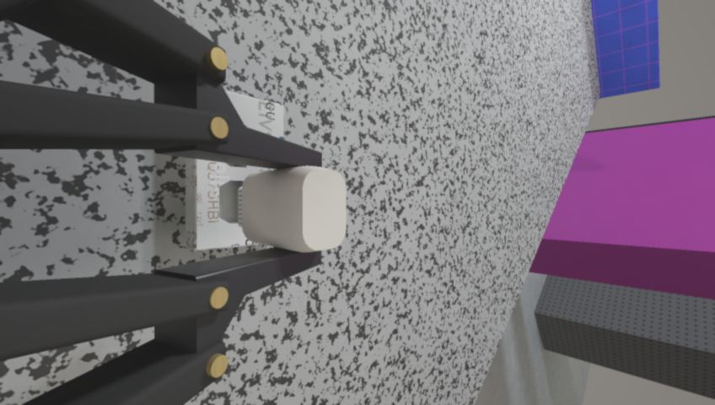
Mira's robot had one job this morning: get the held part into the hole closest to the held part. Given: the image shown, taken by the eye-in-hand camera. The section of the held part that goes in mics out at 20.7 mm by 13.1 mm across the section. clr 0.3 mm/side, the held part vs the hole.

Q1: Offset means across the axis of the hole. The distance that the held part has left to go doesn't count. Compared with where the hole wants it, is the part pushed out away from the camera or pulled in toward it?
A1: Pulled in

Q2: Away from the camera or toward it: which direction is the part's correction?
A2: Away from the camera.

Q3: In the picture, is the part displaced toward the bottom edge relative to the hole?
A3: Yes

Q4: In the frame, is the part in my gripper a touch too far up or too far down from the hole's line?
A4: down
